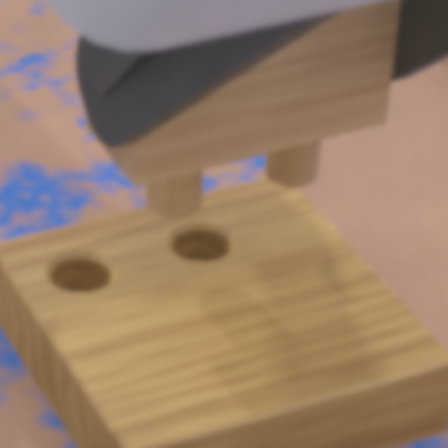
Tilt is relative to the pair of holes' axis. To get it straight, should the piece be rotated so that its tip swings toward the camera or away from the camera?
Toward the camera
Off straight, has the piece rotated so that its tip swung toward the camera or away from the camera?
Away from the camera
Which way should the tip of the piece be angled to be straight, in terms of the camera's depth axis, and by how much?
Toward the camera, 2°
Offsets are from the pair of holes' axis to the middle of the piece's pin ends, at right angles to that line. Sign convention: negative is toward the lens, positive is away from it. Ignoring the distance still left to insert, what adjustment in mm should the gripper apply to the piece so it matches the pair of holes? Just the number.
-6
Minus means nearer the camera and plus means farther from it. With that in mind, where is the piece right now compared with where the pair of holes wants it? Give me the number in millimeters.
+6 mm
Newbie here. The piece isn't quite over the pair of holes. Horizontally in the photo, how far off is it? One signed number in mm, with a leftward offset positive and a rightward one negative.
-14 mm
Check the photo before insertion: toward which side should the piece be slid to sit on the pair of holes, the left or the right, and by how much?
The left, 14 mm
